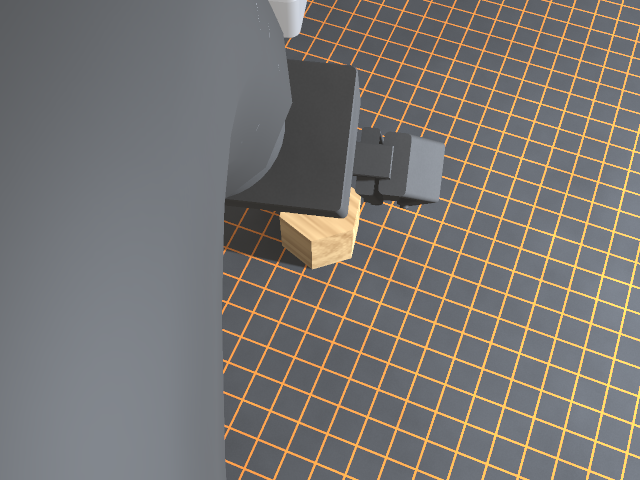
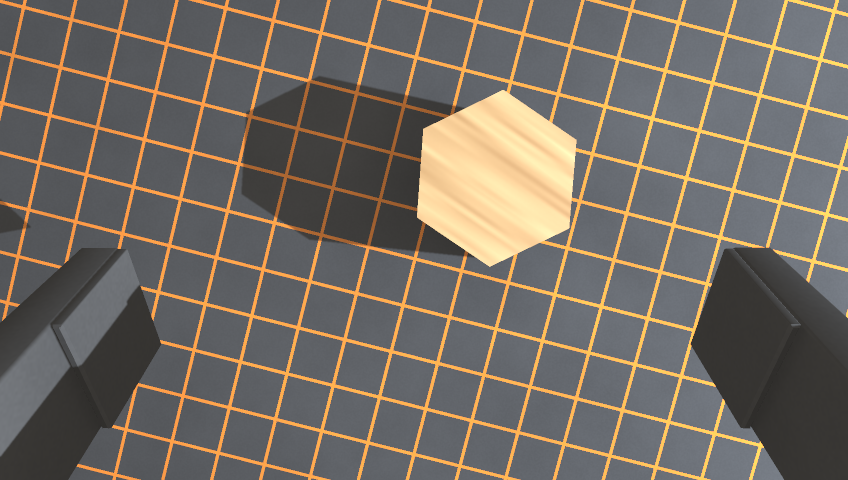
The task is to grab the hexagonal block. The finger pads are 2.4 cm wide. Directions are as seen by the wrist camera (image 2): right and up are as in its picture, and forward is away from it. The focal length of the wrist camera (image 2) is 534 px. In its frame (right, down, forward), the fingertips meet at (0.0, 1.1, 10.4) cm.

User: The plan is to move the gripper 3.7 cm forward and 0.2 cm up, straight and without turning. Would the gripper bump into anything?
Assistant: No.
